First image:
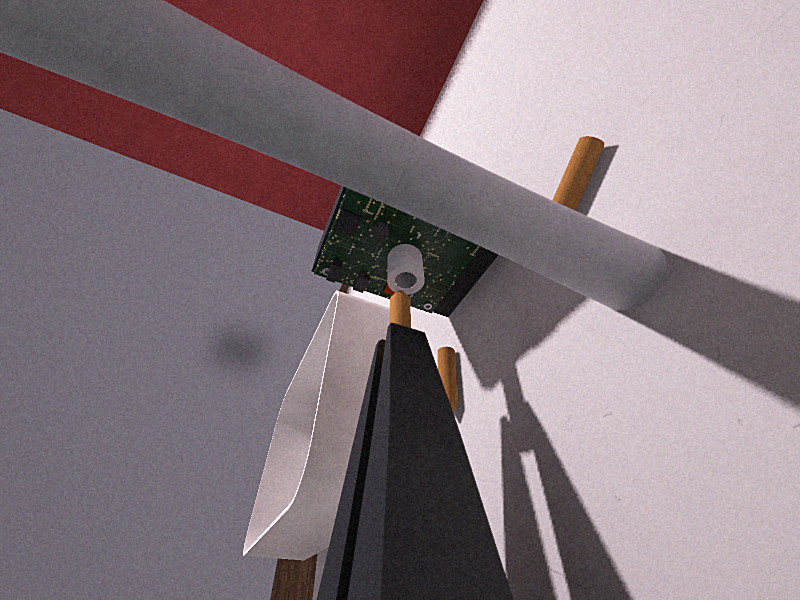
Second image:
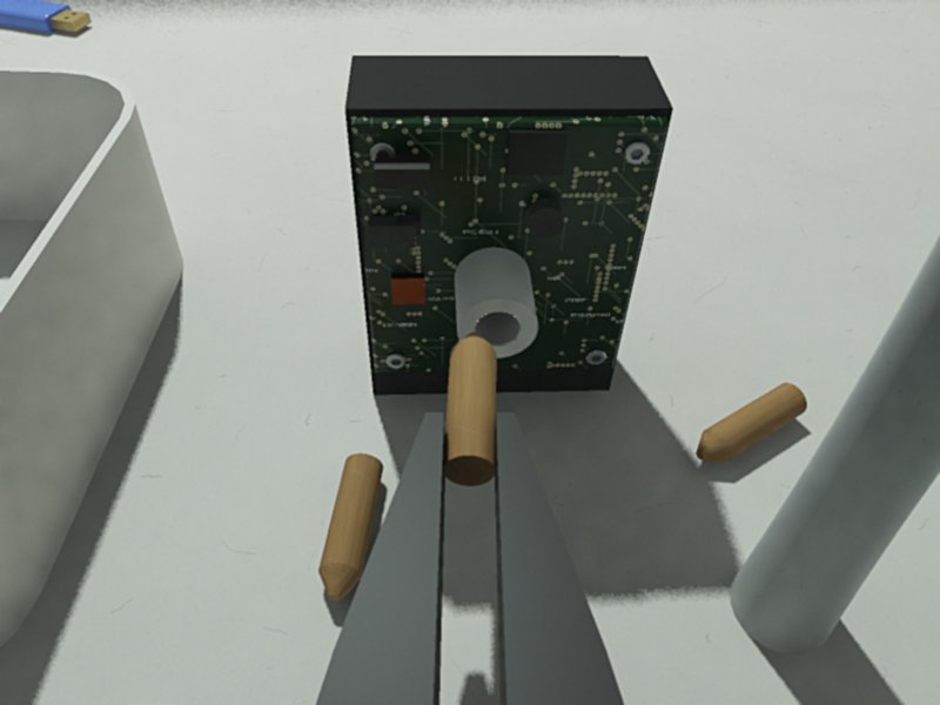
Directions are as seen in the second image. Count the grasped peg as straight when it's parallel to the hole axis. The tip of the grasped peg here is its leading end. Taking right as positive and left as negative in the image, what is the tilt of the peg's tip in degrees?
4°
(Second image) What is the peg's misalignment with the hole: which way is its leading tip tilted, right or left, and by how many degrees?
Right, 4 degrees
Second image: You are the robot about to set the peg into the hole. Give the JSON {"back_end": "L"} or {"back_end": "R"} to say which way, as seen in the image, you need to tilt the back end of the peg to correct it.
{"back_end": "R"}
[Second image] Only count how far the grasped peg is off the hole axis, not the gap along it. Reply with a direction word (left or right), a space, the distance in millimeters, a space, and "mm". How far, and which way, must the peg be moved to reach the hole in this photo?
right 5 mm
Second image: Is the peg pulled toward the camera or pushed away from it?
pulled
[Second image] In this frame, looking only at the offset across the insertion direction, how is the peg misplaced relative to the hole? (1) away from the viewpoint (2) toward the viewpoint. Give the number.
2
